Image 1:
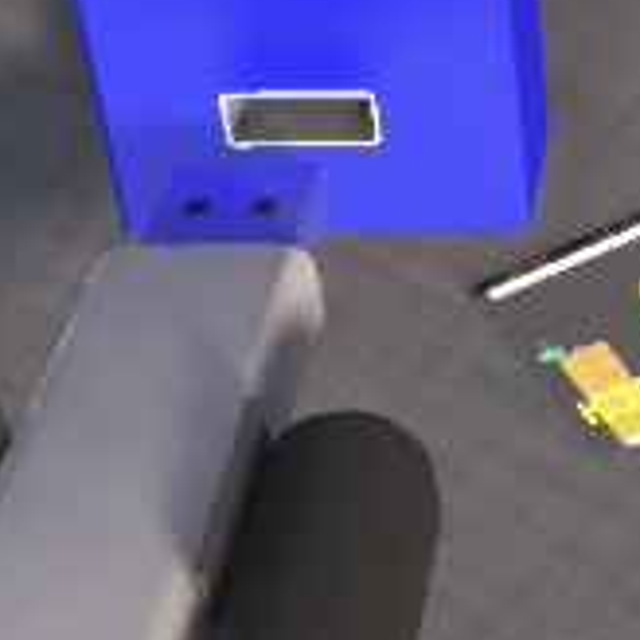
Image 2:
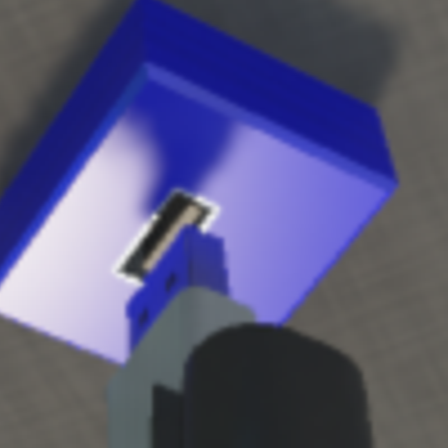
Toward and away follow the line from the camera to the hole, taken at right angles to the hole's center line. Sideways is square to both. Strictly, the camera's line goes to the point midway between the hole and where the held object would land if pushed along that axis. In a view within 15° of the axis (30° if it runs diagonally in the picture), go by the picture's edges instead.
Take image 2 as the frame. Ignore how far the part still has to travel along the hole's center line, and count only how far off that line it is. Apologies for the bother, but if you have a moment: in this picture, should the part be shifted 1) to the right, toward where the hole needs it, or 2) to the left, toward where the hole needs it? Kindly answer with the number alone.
2

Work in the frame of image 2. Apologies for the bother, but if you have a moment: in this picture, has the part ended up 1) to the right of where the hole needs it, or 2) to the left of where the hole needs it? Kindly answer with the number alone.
1

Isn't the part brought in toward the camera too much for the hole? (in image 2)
Yes

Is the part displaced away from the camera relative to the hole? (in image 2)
No
